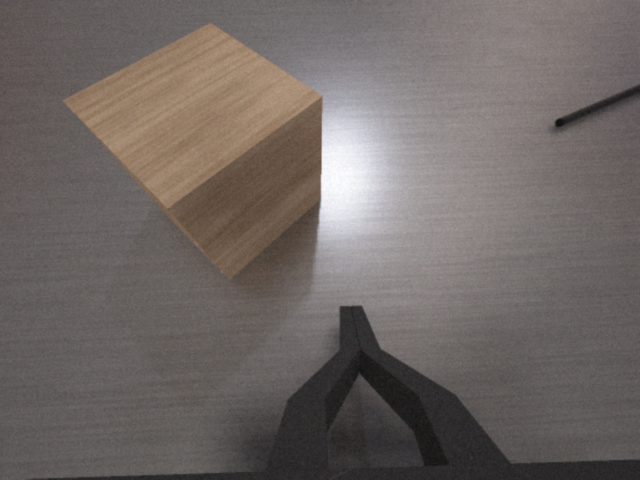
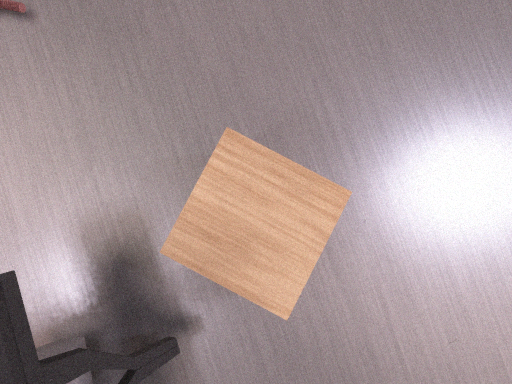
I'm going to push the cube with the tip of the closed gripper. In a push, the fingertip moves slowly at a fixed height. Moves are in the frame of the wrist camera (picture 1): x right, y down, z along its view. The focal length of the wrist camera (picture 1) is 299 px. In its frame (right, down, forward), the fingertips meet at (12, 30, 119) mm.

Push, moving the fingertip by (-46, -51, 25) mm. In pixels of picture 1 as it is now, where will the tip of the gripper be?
(250, 196)

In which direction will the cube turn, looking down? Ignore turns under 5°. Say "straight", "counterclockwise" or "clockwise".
straight

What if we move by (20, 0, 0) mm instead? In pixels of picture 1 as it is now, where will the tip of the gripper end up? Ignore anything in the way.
(400, 316)

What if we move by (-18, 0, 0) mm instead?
(304, 316)
